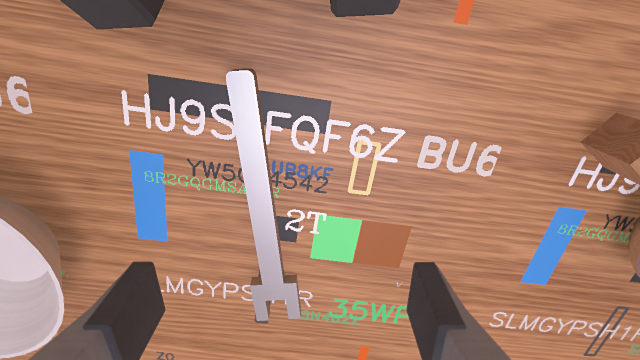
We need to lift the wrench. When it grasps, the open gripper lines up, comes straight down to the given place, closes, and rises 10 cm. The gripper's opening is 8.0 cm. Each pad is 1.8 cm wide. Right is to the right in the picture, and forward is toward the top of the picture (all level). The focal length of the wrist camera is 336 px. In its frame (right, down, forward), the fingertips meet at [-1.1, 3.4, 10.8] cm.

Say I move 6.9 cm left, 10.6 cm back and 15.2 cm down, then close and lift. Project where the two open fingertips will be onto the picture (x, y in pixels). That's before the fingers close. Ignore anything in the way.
[179, 256] and [272, 256]

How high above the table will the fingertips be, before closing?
0.6 cm

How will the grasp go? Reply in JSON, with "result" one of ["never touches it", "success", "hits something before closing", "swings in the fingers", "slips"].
{"result": "hits something before closing"}
